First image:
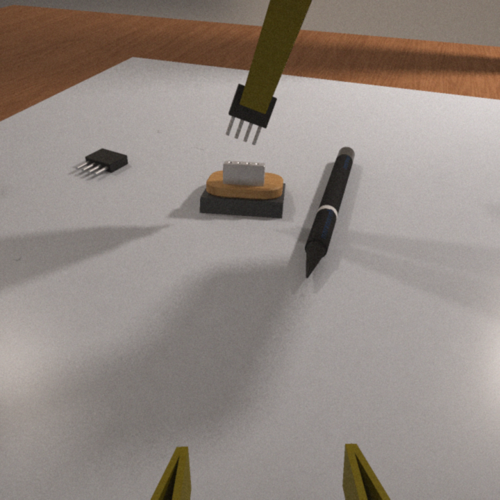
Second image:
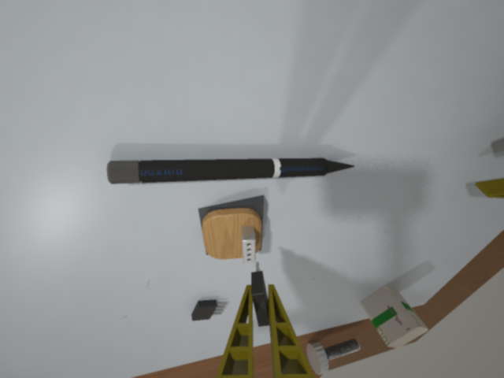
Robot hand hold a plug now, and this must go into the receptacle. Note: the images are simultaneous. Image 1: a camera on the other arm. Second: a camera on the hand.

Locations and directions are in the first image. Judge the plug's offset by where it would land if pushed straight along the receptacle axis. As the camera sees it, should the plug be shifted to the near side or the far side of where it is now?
the far side
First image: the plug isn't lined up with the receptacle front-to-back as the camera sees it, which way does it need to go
back, away from the camera
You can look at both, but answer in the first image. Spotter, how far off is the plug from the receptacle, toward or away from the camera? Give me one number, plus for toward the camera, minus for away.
+5 mm
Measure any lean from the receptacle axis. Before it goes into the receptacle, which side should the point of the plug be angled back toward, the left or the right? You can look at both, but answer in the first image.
It should be angled back toward the right.
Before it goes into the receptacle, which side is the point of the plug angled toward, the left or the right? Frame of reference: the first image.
It's angled toward the left.
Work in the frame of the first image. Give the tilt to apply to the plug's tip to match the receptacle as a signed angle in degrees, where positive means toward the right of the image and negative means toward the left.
+17.9°
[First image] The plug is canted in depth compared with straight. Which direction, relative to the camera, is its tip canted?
Toward the camera
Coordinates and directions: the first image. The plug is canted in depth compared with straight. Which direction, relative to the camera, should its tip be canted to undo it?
Away from the camera
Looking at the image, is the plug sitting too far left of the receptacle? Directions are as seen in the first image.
Yes
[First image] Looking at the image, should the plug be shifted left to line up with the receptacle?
No
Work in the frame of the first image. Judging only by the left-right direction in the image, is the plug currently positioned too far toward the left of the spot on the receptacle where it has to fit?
Yes
